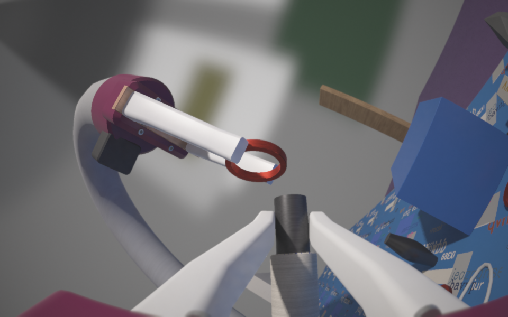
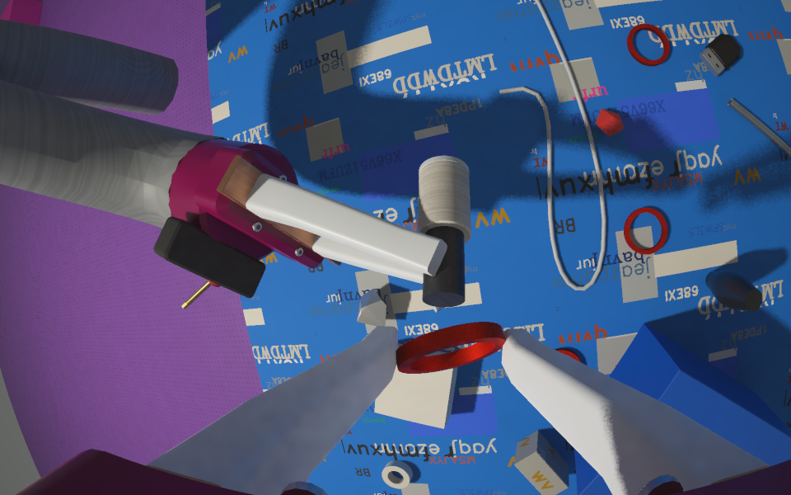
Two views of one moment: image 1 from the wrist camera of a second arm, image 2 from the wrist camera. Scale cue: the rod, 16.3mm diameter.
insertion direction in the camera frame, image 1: [0.02, 0.92, -0.39]
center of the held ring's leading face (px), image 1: (255, 166)
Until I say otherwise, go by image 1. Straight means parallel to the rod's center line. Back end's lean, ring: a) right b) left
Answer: a
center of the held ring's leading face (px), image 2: (448, 342)
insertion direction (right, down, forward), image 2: [0.06, -0.88, 0.47]
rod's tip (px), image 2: (443, 300)
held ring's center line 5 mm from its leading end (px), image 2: (452, 357)
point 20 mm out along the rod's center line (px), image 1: (287, 161)
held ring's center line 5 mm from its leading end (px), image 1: (256, 159)
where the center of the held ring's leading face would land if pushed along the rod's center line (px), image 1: (256, 204)
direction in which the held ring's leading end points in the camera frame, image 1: [-0.08, 0.80, -0.59]
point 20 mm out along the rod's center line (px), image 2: (442, 351)
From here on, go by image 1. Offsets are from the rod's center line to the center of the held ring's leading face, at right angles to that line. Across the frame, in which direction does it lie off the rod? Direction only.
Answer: left
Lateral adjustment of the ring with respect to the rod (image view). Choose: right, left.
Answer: Right
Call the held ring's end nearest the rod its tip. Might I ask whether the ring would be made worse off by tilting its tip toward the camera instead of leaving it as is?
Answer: Yes
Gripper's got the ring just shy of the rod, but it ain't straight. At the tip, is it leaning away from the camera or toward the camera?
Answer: Toward
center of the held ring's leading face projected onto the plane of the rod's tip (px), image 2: (449, 279)
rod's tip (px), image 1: (290, 198)
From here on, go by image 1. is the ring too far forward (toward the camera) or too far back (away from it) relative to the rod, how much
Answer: too far back, 8.7 mm
